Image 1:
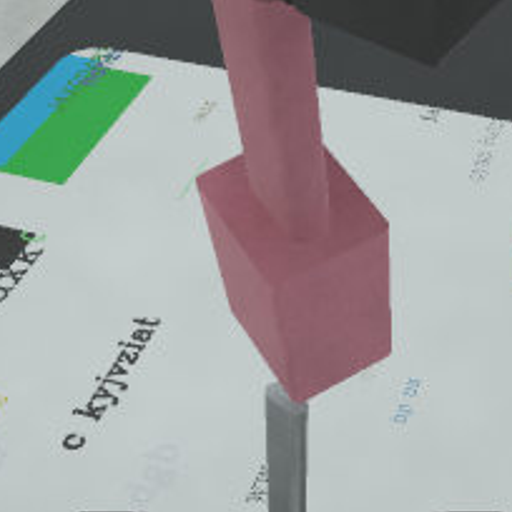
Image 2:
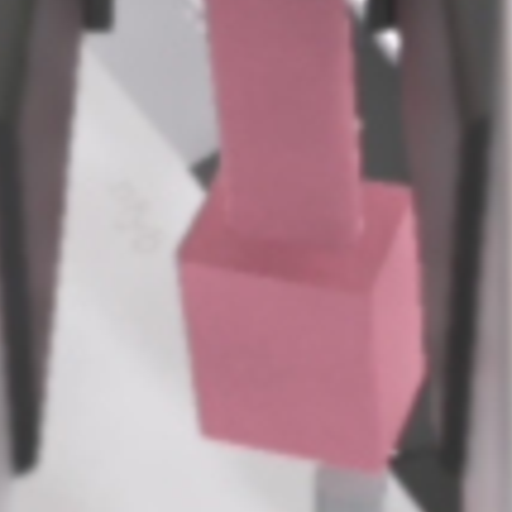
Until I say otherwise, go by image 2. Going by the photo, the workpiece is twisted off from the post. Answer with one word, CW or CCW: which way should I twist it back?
CCW

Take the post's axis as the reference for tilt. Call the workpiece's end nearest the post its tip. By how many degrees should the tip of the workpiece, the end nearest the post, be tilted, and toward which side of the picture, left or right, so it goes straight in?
4° to the left

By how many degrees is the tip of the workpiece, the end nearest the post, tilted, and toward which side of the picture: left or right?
4° to the right

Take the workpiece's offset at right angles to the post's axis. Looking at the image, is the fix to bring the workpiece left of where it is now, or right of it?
The fix is to bring it right.

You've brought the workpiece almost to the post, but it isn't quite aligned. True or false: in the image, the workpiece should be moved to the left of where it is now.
False

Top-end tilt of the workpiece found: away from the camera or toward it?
The top end is tilted 13° away from the camera.

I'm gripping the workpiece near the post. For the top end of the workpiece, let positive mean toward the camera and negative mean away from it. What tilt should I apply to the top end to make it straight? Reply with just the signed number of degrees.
13
